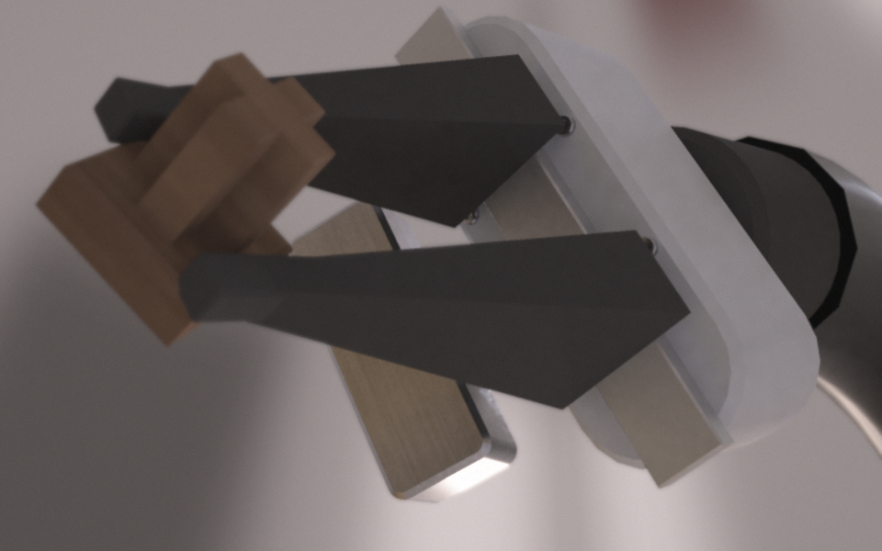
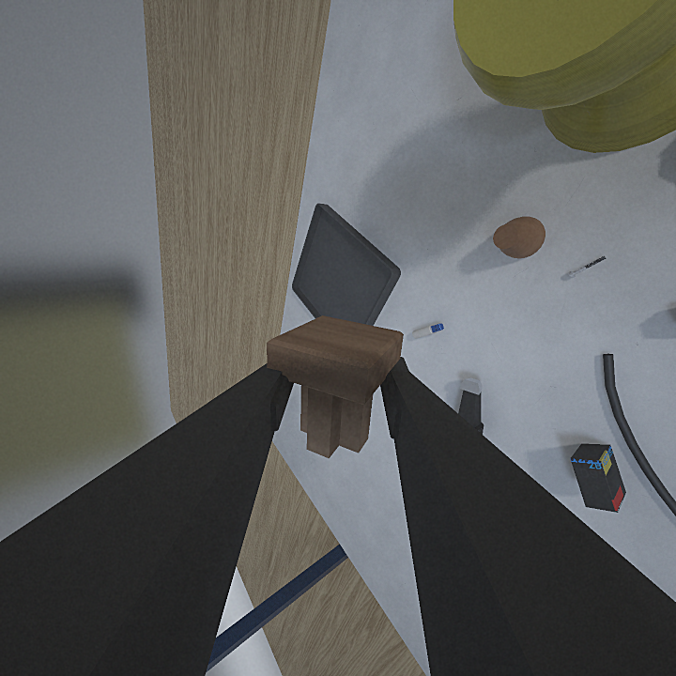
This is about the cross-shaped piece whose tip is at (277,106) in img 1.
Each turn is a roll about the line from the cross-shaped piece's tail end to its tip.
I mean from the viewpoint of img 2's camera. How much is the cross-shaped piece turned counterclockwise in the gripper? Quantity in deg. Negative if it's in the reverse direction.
-25.4

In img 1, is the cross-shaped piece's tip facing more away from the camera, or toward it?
toward
